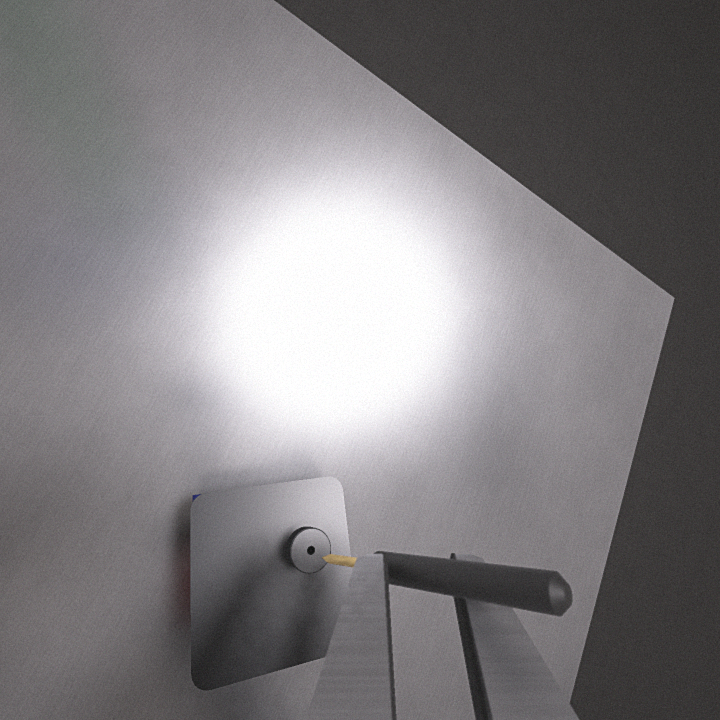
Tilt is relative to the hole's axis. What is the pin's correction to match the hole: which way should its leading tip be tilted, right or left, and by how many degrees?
Right, 26 degrees
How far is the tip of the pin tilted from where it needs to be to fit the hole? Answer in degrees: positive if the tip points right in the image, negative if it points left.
-26°
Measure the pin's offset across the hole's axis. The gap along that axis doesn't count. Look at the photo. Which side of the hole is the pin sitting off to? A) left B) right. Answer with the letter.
A
